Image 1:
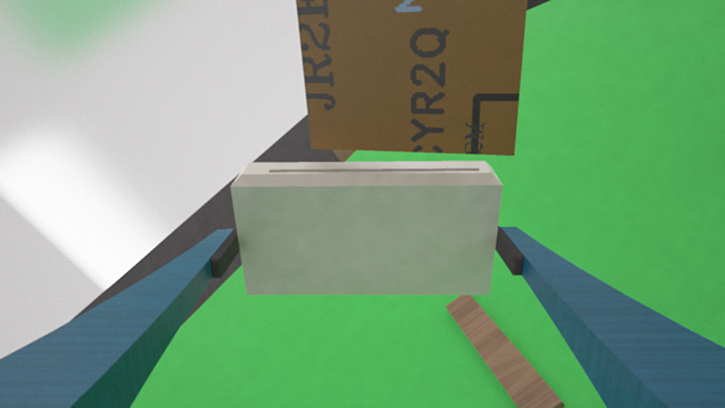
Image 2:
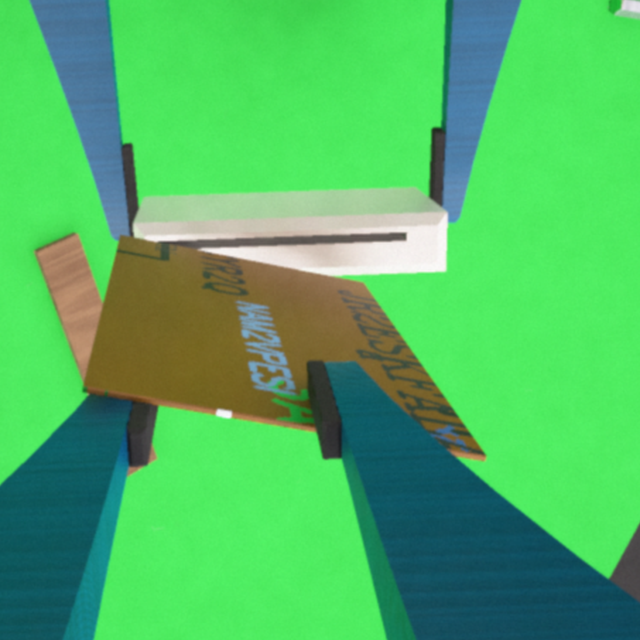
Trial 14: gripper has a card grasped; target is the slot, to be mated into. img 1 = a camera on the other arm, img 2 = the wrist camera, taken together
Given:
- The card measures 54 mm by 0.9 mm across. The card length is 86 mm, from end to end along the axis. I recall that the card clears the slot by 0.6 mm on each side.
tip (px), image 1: (407, 151)
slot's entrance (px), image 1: (373, 170)
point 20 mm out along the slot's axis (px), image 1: (373, 93)
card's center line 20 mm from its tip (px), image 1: (406, 74)
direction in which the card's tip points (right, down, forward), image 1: [0.05, 0.91, 0.41]
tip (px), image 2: (243, 260)
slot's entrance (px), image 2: (282, 241)
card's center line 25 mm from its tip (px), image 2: (252, 292)
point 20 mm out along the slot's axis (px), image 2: (289, 263)
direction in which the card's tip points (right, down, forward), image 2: [-0.08, -0.29, 0.95]
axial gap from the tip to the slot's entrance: 3.9 mm
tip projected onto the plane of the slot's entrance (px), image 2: (242, 256)
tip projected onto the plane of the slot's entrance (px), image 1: (406, 165)

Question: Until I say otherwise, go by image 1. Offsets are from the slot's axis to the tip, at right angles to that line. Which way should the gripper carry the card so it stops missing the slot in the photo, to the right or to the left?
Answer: It should carry it to the left.

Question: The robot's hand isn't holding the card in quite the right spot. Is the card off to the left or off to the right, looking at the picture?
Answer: It's off to the right.

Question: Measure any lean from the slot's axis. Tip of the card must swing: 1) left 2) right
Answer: 1

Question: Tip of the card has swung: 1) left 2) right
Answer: 2

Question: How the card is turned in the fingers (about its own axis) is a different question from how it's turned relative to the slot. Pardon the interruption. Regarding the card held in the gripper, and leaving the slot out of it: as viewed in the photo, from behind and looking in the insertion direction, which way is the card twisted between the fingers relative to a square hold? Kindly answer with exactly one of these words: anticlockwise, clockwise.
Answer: clockwise

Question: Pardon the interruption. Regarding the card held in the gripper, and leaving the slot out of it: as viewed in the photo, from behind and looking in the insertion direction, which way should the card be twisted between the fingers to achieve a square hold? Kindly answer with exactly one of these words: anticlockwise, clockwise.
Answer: anticlockwise

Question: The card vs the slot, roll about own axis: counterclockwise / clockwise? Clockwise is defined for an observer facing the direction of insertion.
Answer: clockwise

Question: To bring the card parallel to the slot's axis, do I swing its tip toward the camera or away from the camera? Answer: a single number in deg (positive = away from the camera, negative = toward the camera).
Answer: +1

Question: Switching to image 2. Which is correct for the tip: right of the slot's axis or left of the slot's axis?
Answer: left

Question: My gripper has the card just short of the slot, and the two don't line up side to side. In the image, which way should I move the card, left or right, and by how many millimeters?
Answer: Right, 8.7 mm
